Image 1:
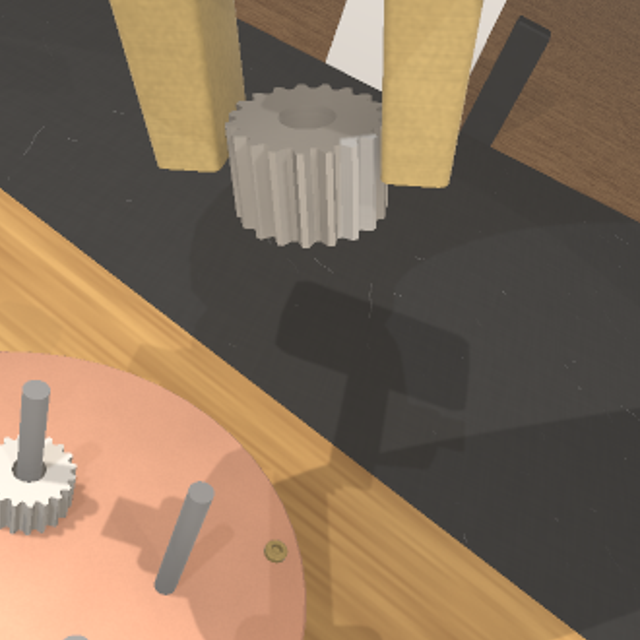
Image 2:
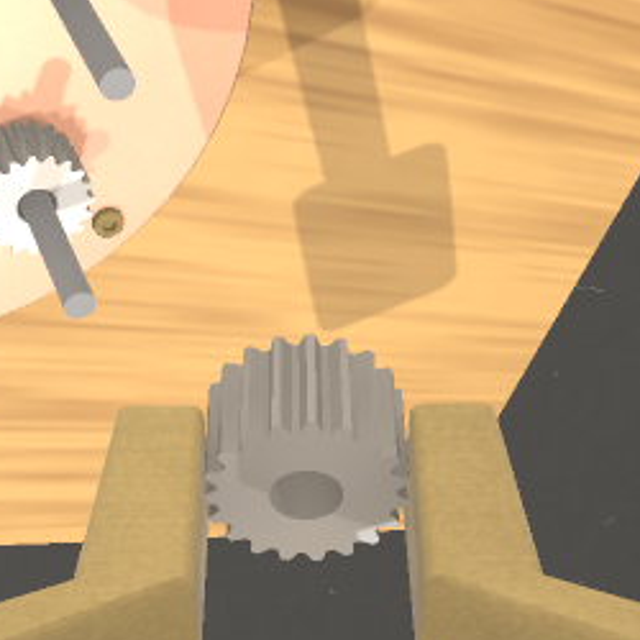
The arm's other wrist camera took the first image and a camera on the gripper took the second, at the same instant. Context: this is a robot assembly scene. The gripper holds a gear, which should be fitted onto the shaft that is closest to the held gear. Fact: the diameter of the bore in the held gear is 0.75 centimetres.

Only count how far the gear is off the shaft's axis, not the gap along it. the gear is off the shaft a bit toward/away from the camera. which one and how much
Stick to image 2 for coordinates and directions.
toward, 1.0 mm
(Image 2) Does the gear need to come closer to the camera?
No.
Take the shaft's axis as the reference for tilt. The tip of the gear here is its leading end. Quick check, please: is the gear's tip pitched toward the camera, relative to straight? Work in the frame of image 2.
No
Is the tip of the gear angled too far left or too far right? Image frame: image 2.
Too far right
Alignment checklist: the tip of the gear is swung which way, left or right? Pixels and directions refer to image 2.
right
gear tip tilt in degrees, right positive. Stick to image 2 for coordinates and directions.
20
